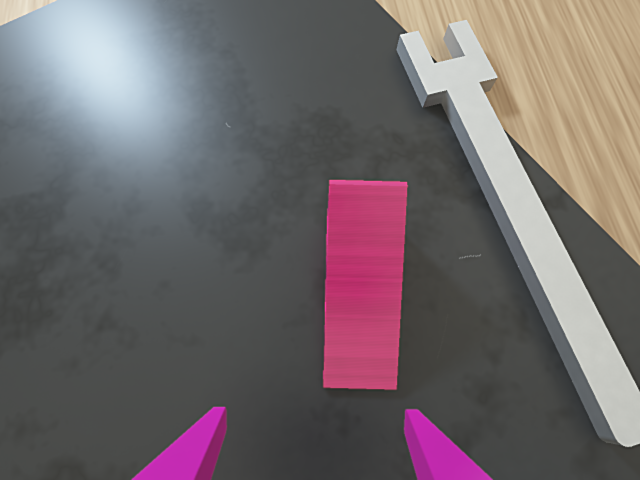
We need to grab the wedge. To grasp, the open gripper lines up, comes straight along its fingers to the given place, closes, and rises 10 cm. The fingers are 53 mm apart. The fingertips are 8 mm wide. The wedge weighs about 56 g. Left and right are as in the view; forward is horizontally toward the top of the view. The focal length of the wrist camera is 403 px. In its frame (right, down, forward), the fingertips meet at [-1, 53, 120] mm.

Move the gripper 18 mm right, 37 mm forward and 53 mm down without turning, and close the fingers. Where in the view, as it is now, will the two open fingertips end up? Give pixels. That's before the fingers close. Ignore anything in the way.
[298, 317] and [415, 319]

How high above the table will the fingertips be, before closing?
10 mm

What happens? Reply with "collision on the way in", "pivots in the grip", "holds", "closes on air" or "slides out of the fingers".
holds
